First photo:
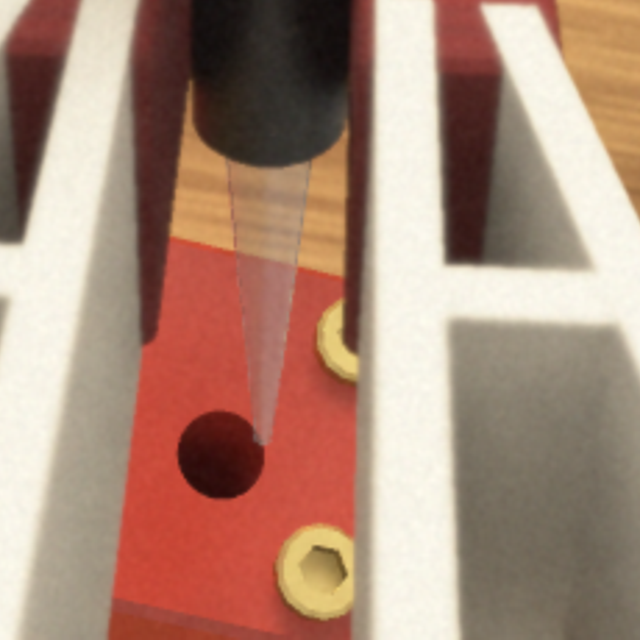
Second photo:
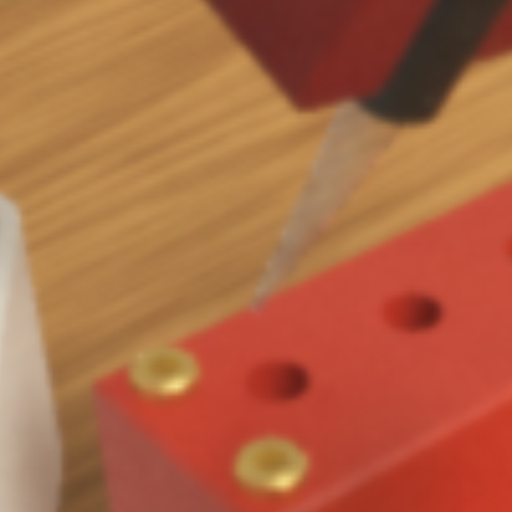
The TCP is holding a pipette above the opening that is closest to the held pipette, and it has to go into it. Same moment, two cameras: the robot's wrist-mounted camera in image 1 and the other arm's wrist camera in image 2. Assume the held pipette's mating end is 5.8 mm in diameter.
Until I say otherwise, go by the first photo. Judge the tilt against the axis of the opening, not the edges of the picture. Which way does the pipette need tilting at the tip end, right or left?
Left
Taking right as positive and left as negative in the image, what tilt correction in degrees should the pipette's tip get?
-8.6°
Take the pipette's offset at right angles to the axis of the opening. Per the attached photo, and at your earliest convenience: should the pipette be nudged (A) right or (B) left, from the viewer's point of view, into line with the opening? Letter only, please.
B
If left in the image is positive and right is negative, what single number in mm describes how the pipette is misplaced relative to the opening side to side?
-1.5 mm
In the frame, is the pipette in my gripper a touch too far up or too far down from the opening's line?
down
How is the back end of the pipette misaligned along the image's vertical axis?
Tilted up
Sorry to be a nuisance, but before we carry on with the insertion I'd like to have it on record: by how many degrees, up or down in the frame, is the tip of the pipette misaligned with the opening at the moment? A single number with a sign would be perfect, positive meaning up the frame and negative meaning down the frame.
-25.7°
